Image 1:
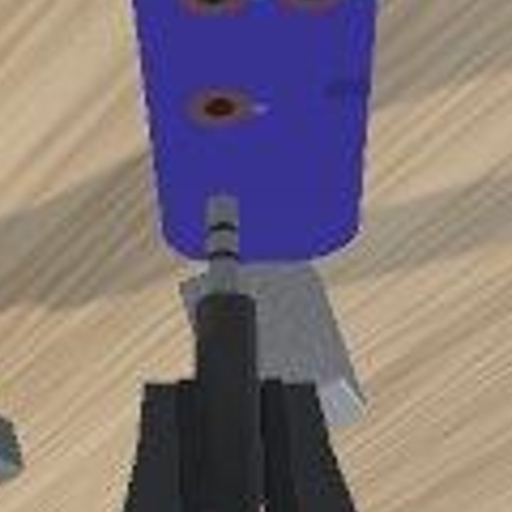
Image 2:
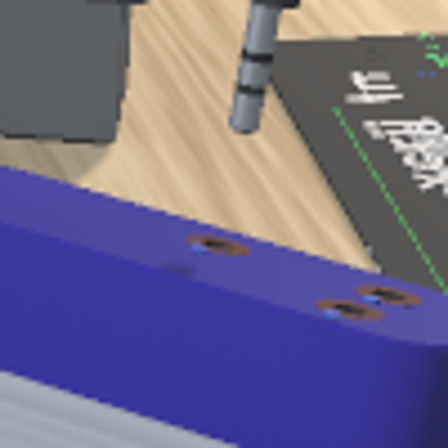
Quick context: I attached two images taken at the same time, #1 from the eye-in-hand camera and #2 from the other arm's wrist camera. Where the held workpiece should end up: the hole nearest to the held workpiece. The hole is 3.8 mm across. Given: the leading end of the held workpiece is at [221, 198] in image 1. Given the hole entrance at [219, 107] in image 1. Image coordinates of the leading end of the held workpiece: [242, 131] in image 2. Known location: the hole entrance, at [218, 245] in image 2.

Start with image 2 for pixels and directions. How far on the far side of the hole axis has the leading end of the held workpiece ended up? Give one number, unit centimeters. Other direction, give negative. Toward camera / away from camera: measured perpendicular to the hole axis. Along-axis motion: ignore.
-0.02
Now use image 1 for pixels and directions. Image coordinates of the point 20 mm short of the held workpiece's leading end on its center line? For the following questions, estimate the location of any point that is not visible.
[226, 354]
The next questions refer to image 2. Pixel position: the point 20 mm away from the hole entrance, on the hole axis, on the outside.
[251, 63]
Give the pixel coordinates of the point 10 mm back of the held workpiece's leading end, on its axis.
[260, 38]
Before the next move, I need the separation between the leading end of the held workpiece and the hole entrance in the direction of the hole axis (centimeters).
1.28
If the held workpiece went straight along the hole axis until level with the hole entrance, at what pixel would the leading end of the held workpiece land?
[221, 246]
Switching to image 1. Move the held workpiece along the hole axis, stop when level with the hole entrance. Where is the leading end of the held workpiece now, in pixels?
[219, 105]
